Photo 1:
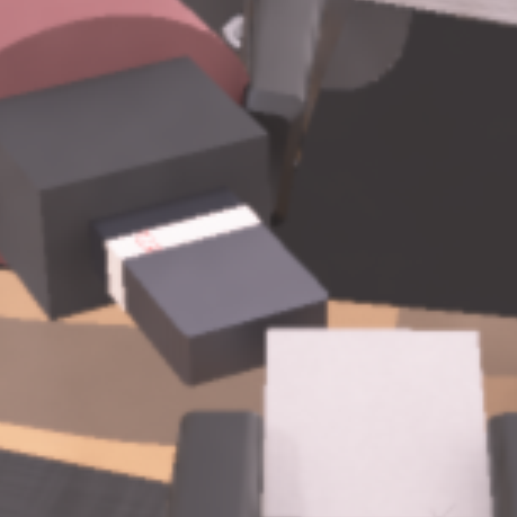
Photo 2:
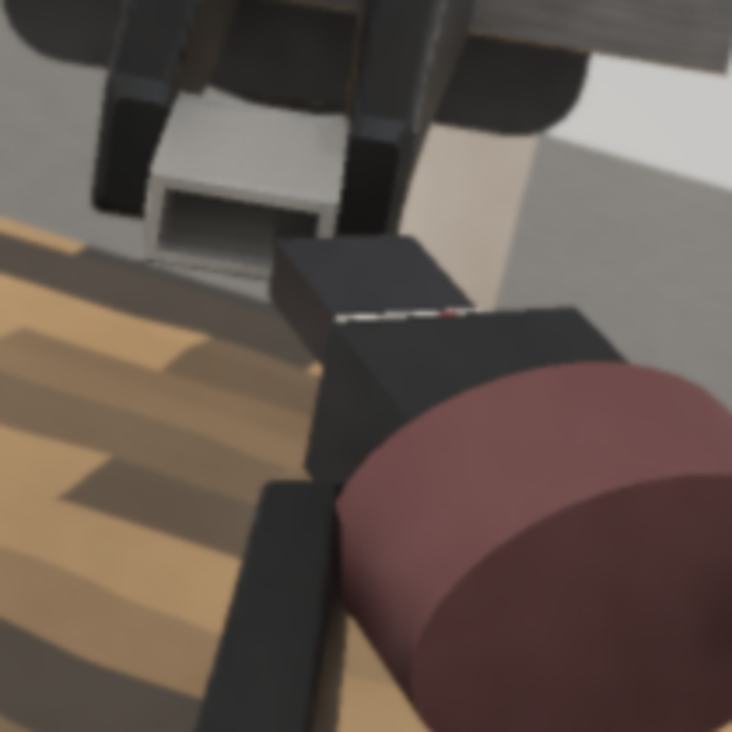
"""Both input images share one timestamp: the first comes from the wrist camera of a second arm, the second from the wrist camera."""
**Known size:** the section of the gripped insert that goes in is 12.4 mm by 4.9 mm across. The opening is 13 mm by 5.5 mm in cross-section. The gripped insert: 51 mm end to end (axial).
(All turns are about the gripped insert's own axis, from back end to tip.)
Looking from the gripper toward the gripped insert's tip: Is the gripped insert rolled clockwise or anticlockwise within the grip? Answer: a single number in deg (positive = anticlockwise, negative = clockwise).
-12

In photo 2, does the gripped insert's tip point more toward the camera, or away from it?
Away

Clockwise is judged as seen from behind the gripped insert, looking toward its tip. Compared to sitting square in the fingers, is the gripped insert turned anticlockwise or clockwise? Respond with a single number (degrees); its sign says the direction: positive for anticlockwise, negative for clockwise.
-12

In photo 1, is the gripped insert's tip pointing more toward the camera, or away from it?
Toward

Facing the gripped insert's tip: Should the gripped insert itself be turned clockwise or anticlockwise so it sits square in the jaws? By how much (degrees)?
Clockwise, 12°
